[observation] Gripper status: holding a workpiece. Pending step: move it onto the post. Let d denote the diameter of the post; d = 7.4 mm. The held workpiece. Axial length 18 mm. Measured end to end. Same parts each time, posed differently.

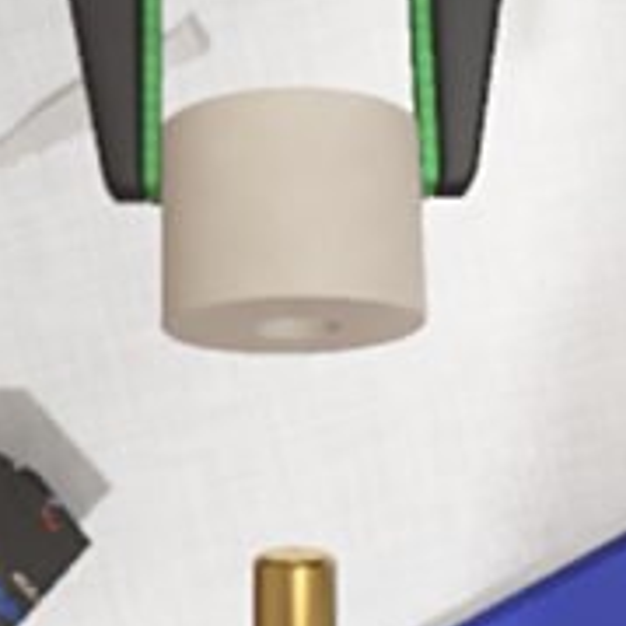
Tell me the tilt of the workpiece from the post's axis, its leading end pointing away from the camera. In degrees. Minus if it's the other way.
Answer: -16
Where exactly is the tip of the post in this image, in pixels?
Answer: (294, 553)
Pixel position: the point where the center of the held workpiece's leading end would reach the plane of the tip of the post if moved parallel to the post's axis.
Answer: (294, 553)
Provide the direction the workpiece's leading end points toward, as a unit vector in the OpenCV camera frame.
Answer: [0.02, 0.95, -0.31]

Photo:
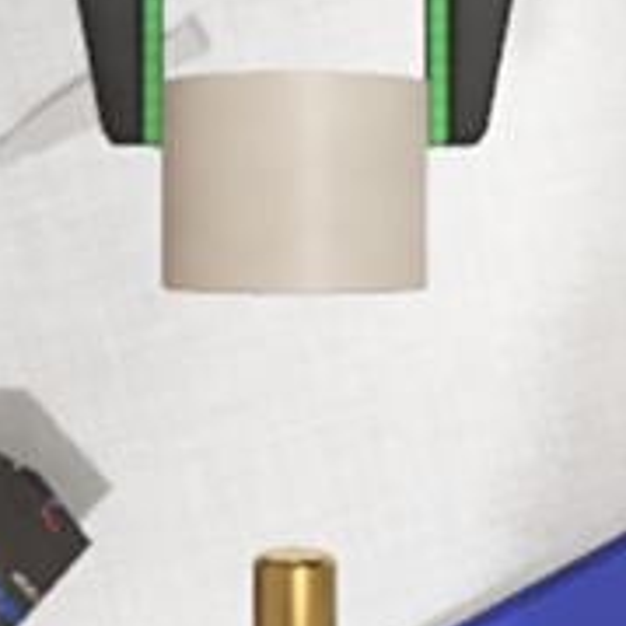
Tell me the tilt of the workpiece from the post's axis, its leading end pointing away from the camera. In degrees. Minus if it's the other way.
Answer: 0
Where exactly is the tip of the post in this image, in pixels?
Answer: (294, 553)
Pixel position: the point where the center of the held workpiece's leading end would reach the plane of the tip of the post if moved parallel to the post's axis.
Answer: (294, 553)
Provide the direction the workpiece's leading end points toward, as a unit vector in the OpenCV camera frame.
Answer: [0.00, 1.00, -0.02]

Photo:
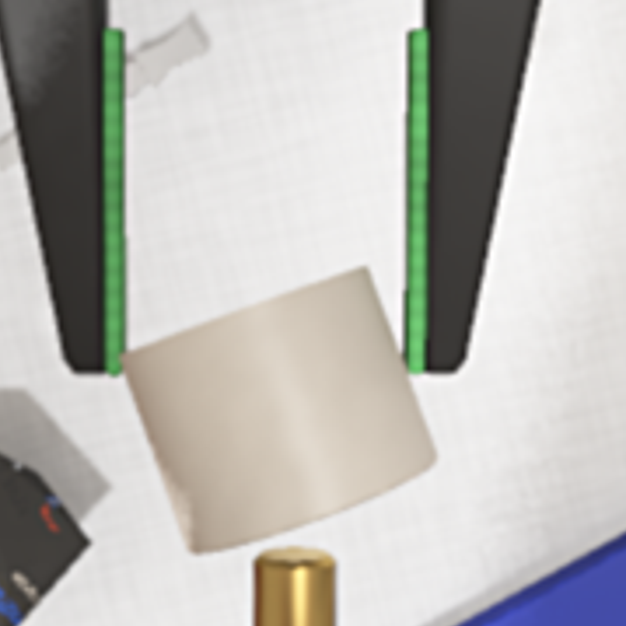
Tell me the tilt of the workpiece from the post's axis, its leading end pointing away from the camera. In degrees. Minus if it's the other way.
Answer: -3
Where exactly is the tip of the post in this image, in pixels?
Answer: (294, 553)
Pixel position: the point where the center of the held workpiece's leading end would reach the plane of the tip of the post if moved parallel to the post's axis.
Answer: (314, 553)
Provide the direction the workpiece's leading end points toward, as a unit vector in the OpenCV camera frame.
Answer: [0.34, 0.94, -0.08]

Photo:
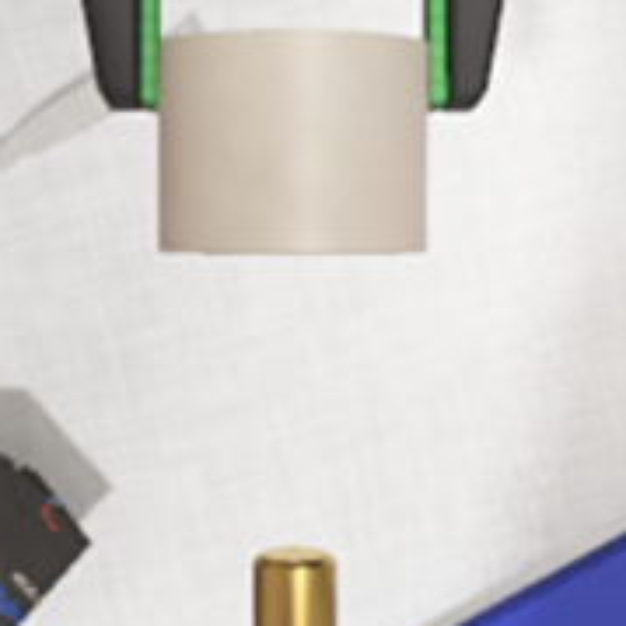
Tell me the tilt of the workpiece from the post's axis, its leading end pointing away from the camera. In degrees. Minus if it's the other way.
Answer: 0
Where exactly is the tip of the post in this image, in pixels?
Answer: (294, 553)
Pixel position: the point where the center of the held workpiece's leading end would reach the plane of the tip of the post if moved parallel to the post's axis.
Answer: (292, 556)
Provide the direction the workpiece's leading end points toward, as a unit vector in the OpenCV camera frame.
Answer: [0.00, 1.00, -0.02]
